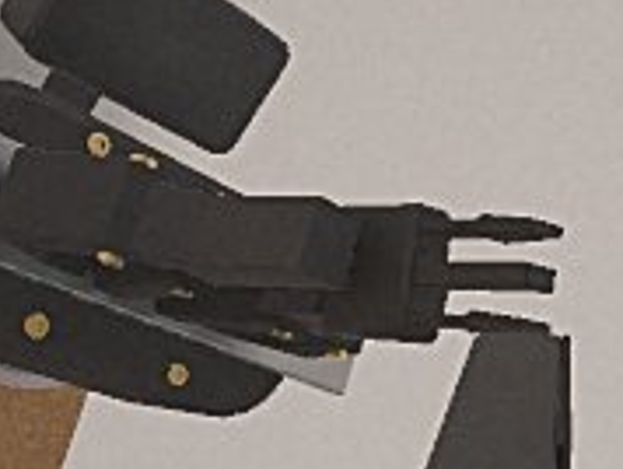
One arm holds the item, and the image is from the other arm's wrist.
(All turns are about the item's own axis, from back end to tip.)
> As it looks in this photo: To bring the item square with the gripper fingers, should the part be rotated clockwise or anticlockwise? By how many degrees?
clockwise, 12°

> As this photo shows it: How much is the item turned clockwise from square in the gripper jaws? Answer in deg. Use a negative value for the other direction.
-12

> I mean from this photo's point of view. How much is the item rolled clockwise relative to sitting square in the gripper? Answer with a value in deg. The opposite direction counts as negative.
-12

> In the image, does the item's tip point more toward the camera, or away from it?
toward
